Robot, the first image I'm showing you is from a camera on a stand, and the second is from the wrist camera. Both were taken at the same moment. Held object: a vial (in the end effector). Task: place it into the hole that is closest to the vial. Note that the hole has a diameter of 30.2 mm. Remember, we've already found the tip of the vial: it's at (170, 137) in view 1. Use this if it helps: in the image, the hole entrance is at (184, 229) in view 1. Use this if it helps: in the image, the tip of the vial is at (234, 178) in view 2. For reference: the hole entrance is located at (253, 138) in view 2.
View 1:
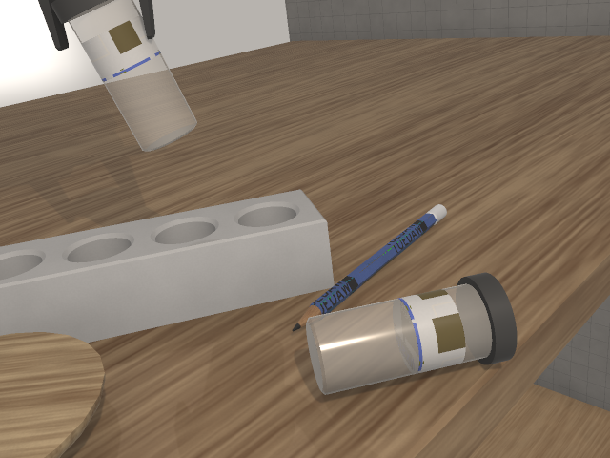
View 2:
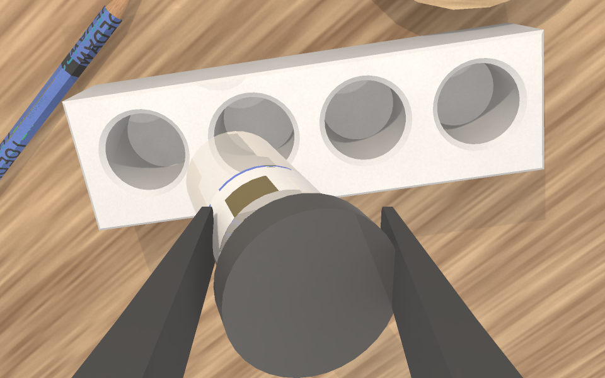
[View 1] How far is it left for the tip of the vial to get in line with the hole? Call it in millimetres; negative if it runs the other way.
2.2

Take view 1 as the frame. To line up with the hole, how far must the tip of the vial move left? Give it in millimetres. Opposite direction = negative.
2.2

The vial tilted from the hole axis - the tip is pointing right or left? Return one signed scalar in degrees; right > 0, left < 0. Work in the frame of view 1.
17

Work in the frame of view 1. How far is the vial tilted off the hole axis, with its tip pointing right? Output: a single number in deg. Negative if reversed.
17

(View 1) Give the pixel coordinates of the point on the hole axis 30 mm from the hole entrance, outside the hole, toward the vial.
(173, 172)

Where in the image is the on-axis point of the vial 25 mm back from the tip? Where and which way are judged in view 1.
(144, 89)

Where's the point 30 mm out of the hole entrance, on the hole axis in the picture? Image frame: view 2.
(247, 161)

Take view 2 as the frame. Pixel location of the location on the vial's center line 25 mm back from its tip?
(254, 207)

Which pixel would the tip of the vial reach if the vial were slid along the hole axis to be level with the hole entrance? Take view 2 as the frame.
(247, 137)

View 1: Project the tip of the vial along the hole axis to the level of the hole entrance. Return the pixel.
(189, 229)
